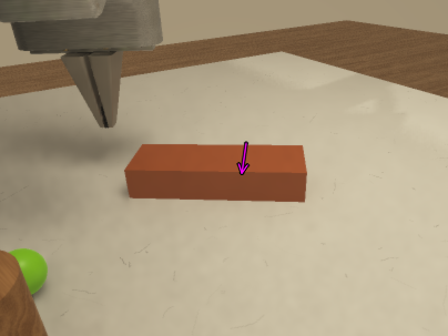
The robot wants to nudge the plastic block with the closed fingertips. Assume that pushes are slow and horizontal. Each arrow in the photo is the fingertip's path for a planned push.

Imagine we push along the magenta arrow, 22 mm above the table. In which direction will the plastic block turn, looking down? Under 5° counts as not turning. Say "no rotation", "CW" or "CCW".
CW
